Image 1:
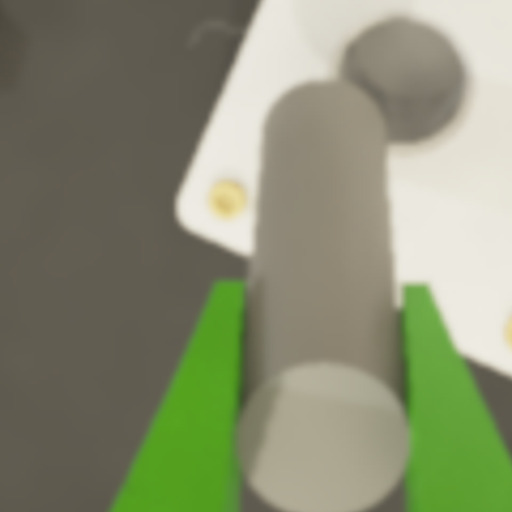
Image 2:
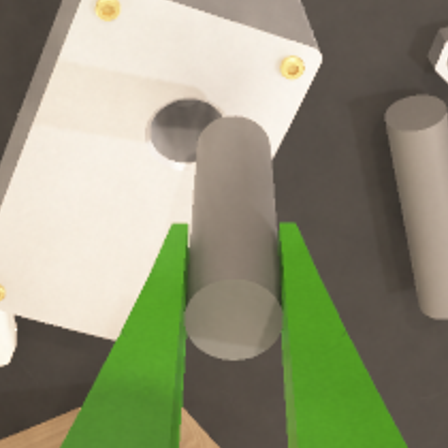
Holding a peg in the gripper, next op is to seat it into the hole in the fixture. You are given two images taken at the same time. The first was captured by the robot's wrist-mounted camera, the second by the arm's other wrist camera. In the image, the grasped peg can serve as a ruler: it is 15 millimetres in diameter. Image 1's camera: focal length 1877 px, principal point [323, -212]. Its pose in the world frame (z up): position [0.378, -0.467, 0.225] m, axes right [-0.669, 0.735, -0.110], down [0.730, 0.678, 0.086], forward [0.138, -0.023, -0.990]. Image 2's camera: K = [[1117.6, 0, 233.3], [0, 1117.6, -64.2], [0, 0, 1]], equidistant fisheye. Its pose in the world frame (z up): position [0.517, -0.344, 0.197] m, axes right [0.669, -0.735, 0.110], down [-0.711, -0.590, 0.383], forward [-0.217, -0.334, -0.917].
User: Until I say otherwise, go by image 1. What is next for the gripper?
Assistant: Swing the peg's back end 9 degrees left and 6 degrees toward the camera, pivoting on its tip. Shift the peg 6.7 mm right and 6.1 mm toward the camera. Then slide it straight in.
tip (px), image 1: [323, 137]
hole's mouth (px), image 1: [400, 83]
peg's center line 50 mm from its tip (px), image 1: [323, 364]
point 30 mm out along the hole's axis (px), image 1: [381, 151]
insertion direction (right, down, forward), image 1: [0.11, -0.09, 0.99]
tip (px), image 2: [233, 149]
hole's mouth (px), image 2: [188, 134]
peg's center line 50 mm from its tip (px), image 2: [233, 278]
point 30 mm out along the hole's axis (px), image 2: [200, 219]
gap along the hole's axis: 12.2 mm
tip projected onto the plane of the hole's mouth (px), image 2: [227, 118]
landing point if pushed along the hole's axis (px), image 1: [333, 110]
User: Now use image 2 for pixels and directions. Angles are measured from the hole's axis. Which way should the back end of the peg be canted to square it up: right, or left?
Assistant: It should be canted right.
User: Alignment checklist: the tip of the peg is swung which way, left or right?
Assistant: right
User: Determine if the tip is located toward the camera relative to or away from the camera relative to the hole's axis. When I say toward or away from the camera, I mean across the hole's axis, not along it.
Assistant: toward
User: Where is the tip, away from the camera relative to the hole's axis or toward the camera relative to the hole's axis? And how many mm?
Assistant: toward, 2.5 mm
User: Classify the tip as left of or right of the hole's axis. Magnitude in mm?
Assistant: right, 8.7 mm
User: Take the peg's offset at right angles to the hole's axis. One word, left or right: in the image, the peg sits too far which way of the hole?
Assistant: right
